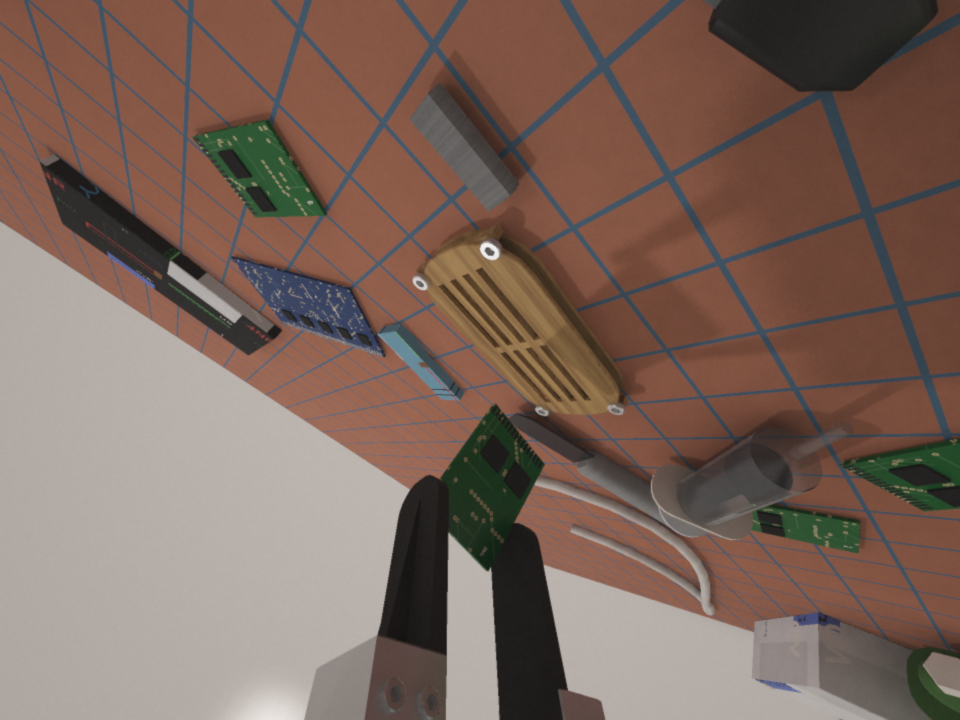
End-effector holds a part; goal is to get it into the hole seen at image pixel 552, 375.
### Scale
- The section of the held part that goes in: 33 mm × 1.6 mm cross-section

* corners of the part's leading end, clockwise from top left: (493, 403), (496, 402), (545, 464), (542, 464)
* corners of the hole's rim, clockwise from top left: (525, 348), (531, 347), (577, 401), (570, 401)
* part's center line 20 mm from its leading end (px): (494, 476)
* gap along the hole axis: 26.5 mm
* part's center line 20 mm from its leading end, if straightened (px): (499, 482)
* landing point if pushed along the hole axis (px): (542, 379)
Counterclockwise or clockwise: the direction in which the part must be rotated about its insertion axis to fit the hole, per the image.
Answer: clockwise
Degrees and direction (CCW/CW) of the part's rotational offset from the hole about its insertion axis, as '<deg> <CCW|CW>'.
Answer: 6 CCW
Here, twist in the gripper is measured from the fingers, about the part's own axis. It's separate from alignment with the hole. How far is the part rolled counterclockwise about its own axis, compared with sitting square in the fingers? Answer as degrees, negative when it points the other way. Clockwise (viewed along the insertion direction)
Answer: 0
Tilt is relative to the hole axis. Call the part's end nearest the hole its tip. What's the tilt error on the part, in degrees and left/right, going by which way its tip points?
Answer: 7° right
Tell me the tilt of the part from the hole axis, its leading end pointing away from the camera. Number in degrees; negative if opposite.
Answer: +9
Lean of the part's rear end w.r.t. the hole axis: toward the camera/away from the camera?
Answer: toward
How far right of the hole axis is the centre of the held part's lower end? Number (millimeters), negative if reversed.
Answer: -2.9
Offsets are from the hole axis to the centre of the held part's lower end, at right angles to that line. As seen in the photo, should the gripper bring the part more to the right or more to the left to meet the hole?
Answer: It should bring it more to the right.
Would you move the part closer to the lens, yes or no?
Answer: Yes
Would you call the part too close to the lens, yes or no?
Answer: No
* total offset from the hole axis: 6.2 mm
